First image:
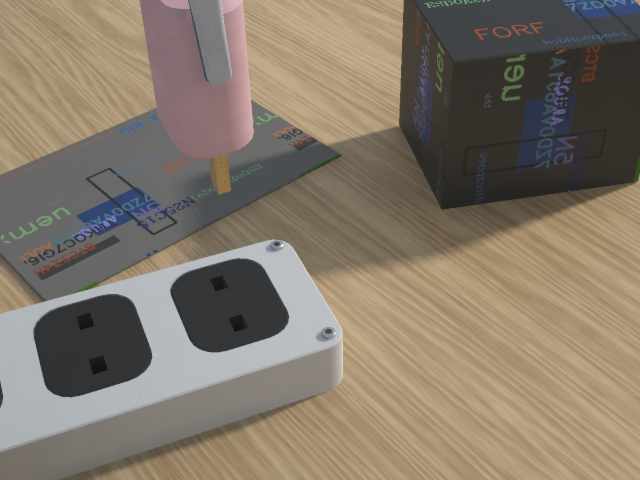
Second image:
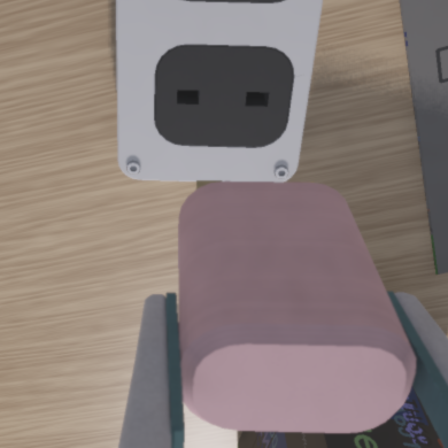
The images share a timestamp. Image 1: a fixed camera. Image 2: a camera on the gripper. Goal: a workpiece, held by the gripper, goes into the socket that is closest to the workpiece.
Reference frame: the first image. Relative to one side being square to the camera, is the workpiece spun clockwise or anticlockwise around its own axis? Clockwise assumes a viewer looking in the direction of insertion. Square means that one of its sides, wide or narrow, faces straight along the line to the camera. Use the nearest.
anticlockwise
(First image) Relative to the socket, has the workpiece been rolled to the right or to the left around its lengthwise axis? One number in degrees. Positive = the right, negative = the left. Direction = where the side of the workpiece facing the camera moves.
1
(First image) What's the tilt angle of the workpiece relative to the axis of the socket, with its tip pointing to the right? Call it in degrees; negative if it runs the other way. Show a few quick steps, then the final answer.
Tip at (210, 169)
30 mm back along its center line: (200, 86)
If it were straight, that would be at (200, 86)
The difference has a component of 0.0 px to the right
At about 3.42 px/mm, that's 0.0 / 3.42 = 0.0 mm
Its tail end leans asin(0.0 / 30) = 0° that way
Answer: 0
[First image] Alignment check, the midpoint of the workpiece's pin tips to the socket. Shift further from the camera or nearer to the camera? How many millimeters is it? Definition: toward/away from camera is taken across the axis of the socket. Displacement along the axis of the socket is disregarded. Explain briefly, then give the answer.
The first image: tip at (210, 169), socket at (228, 302)
The second image: tip at (254, 186), socket at (222, 98)
Let g be the gap along the axis, d the offset away from the first image's camera, and s the offset to the right in the first image
s ≈ -0.6 mm
In the first image it looks 42.2 mm out along the axis: 0.73 g + 0.68 d = 42.2
In the second image it looks 3.9 mm across the axis (right is positive): 0.9 d - 0.44 s = 3.9
Solving: g = 54.0 mm, d = 4.0 mm
Answer: nearer, 4.0 mm
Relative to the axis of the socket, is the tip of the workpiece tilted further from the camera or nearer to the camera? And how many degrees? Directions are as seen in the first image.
0 degrees
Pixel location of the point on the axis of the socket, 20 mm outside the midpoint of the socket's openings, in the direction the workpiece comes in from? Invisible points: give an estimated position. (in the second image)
(227, 125)
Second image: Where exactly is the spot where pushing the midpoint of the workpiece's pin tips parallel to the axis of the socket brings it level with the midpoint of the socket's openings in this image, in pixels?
(235, 99)
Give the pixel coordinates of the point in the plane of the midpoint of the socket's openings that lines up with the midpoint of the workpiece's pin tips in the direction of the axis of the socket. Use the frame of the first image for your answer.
(225, 295)
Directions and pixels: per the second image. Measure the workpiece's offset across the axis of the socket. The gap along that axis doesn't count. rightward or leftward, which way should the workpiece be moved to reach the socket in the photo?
leftward
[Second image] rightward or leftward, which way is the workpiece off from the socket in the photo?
rightward
